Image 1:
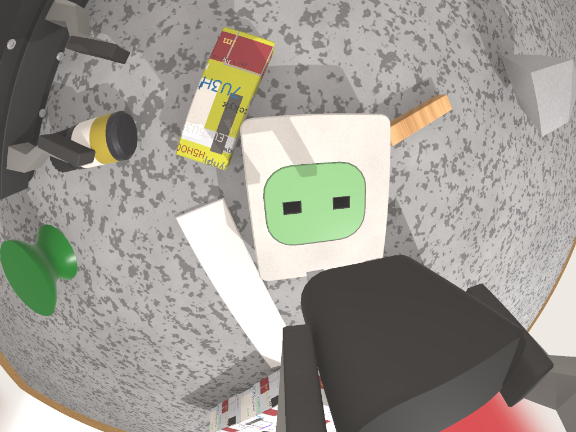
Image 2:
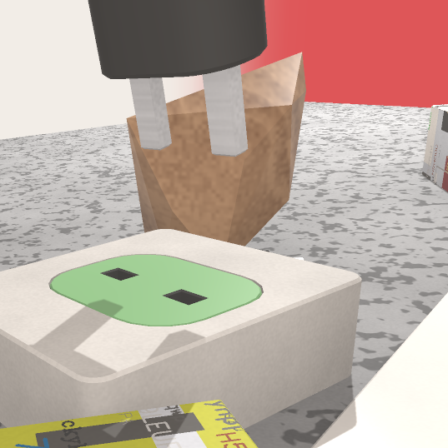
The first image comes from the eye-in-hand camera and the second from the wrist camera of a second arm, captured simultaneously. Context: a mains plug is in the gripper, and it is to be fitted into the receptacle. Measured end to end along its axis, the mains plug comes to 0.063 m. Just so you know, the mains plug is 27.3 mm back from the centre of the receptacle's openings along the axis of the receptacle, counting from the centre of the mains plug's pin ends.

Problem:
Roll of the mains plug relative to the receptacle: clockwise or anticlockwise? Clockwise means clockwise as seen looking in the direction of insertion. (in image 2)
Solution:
Anticlockwise
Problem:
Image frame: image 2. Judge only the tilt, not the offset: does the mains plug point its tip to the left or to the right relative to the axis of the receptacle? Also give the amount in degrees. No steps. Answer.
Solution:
Right, 7.9°
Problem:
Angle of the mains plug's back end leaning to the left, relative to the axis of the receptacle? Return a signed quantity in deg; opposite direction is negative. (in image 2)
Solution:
7.9
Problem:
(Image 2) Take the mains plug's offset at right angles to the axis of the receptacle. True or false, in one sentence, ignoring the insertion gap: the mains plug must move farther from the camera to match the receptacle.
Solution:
False, it must not move farther from the camera.
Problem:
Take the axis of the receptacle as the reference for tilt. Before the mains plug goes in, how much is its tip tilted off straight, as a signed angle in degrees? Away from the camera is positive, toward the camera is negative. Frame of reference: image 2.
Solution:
+8.1°
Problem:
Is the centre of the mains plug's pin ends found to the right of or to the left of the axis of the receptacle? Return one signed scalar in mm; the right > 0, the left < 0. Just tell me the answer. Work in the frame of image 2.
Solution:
9.3
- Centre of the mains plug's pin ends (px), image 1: (344, 269)
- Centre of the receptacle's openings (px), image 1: (317, 205)
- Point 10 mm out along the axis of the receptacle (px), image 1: (323, 213)
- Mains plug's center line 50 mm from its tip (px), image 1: (418, 360)
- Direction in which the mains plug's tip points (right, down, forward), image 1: [-0.09, -0.17, 0.98]
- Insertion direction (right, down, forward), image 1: [-0.12, -0.36, 0.93]
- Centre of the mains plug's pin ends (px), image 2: (191, 150)
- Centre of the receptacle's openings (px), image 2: (150, 284)
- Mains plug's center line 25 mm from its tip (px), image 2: (175, 33)
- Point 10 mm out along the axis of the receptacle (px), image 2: (149, 241)
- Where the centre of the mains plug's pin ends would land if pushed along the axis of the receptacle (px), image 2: (190, 265)
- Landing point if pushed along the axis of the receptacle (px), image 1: (325, 237)
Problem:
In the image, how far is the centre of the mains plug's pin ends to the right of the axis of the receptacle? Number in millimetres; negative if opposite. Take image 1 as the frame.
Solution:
4.7
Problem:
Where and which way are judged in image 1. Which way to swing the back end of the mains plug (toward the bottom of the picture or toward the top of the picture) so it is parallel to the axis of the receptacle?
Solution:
Down
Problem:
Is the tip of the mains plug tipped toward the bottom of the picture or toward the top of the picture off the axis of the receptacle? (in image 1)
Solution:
Down
